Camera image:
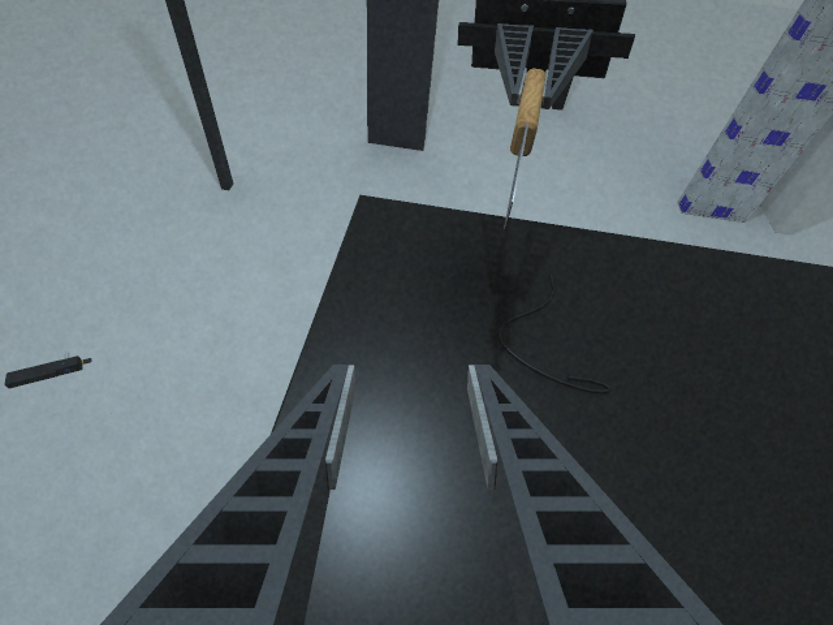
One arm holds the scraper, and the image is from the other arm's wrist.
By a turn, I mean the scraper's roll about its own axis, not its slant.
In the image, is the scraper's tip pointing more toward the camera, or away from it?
Toward

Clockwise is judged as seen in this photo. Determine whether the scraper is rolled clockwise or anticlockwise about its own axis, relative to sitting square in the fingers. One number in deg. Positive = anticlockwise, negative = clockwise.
-4

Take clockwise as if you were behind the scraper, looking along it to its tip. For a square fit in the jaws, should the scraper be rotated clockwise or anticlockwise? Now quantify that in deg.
4° clockwise
